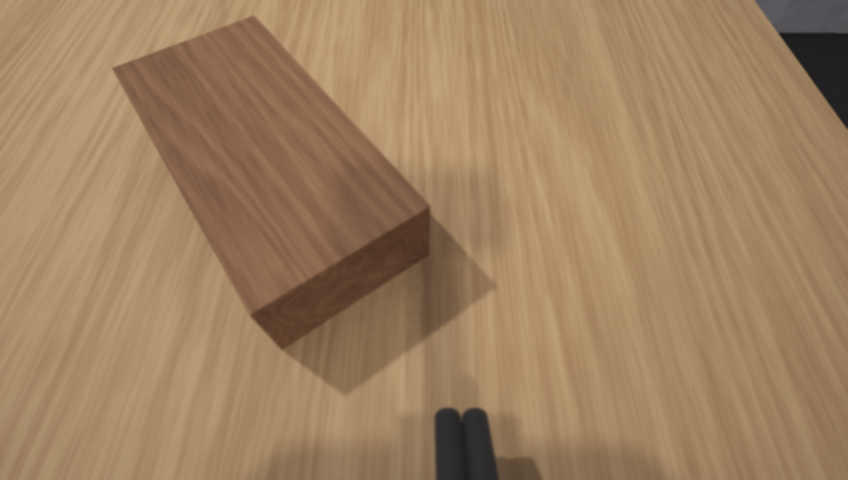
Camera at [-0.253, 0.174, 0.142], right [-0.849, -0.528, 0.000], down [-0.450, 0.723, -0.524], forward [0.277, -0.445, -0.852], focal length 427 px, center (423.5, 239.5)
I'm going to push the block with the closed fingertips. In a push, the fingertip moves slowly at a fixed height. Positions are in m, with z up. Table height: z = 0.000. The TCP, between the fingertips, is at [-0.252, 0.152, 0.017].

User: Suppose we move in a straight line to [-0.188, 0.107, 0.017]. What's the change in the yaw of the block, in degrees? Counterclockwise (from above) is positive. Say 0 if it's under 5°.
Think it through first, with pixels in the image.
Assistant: The push goes from [460, 420] to [367, 205].
In the image, it goes mostly up.
The center of mass is at [266, 158].
The push's line passes right of the center of mass.
Pushing up, right of the center of mass, turns it counterclockwise.
Answer: 8

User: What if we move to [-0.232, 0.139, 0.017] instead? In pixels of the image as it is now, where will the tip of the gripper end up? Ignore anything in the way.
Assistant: [425, 342]

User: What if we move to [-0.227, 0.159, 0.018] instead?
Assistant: [370, 391]

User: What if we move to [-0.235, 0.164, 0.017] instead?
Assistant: [387, 423]

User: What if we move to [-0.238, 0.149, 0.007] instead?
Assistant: [424, 390]
